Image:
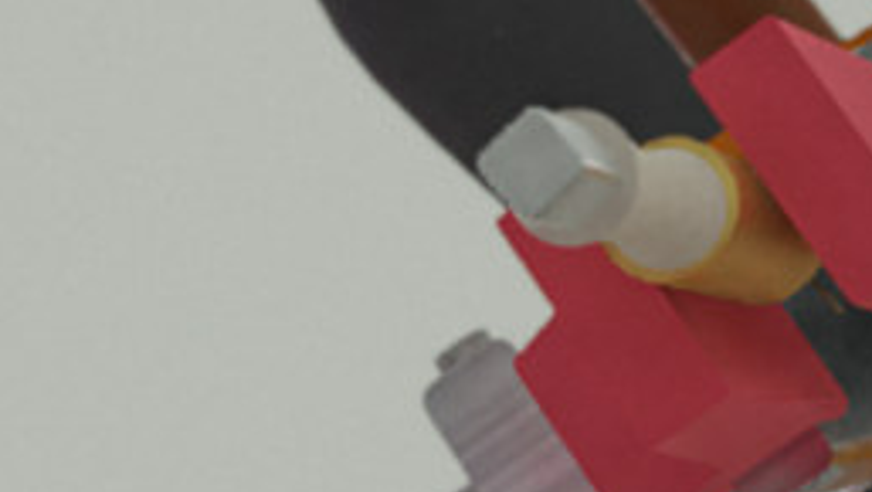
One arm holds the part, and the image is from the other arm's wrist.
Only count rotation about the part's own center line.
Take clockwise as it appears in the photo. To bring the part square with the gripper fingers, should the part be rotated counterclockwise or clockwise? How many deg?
clockwise, 6.4 deg
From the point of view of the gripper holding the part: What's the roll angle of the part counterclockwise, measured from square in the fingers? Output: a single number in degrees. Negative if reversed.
-6.4
